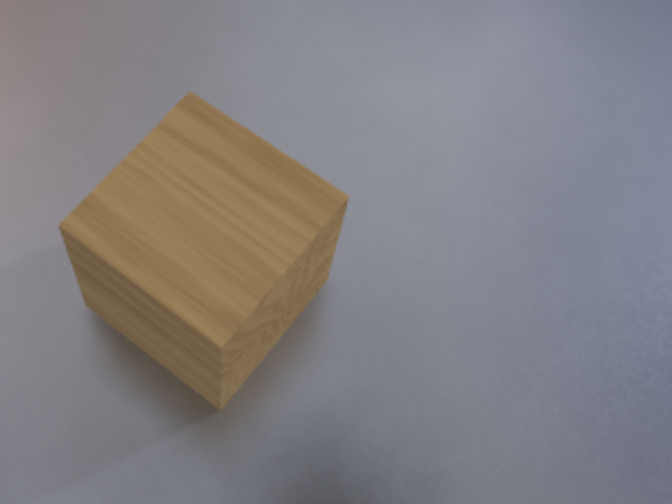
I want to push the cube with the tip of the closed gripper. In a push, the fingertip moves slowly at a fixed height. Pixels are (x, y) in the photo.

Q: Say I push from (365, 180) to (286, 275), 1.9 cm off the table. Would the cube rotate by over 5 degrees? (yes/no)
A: yes
